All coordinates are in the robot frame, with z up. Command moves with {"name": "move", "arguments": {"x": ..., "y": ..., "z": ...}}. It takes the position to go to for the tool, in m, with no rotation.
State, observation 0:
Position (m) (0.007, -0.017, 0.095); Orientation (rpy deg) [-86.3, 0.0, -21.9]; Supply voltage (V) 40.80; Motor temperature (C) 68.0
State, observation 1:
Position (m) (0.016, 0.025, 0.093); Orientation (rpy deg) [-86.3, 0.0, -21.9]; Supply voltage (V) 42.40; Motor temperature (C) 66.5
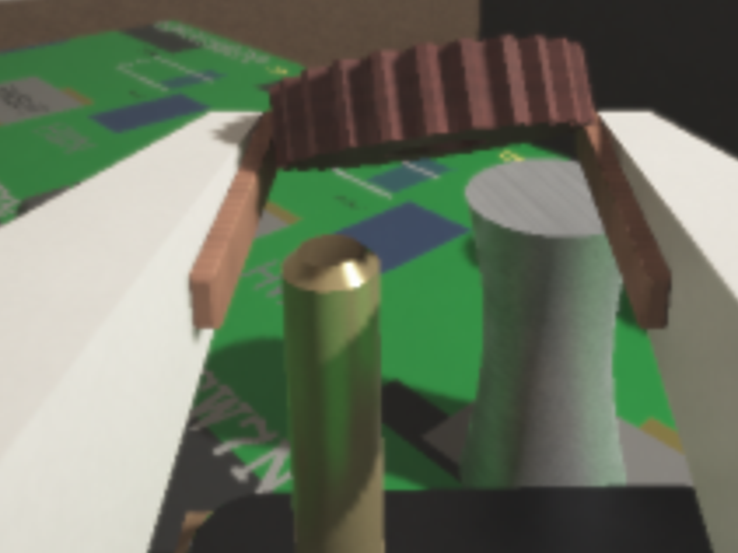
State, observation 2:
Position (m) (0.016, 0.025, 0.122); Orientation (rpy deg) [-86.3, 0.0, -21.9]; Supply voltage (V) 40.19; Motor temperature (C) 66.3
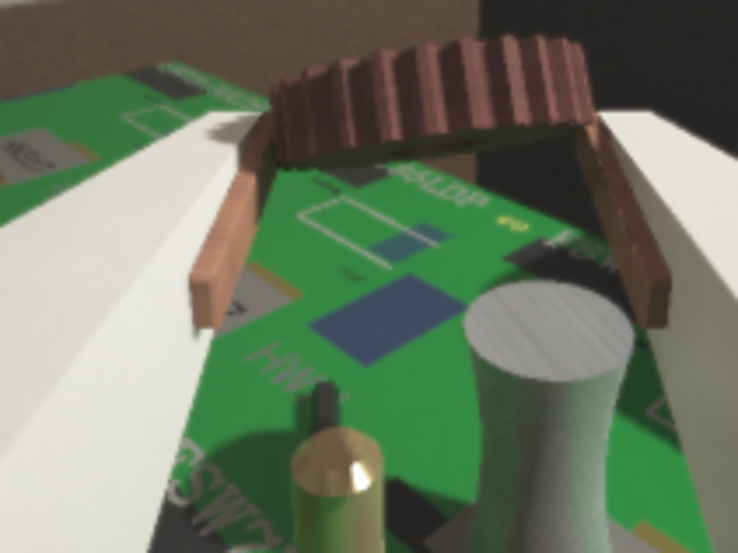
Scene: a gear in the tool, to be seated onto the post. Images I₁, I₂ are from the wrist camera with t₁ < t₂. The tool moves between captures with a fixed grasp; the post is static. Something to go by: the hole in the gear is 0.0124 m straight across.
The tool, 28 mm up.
{"name": "move", "arguments": {"x": 0.016, "y": 0.025, "z": 0.150}}
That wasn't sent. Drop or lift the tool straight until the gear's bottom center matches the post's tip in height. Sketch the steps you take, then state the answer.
Now at (0.016, 0.025, 0.122)
Move by (0.000, 0.000, -0.041)
x: 0.016 + 0.000 = 0.016
y: 0.025 + 0.000 = 0.025
z: 0.122 - 0.041 = 0.081
=> {"name": "move", "arguments": {"x": 0.016, "y": 0.025, "z": 0.081}}
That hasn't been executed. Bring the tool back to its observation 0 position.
{"name": "move", "arguments": {"x": 0.007, "y": -0.017, "z": 0.095}}
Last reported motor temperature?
66.3 C
